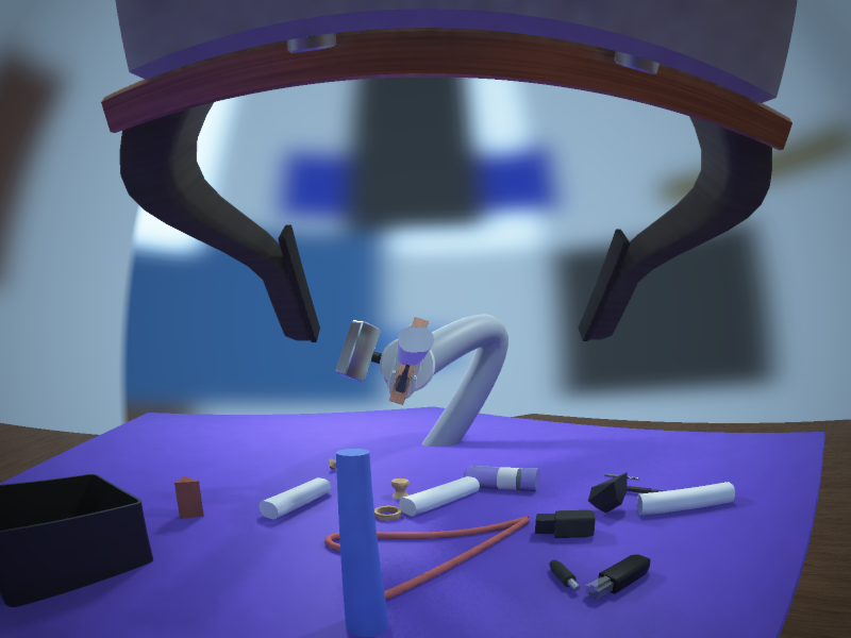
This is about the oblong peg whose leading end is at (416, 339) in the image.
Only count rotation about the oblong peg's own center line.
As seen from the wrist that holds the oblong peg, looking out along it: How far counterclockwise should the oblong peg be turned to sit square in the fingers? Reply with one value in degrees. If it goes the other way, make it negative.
18
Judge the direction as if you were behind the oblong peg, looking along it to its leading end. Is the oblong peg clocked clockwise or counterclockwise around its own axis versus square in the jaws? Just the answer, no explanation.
Clockwise
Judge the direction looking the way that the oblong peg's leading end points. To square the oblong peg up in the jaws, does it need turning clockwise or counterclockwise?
Counterclockwise
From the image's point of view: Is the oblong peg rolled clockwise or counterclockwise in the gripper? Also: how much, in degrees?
Counterclockwise, 18°
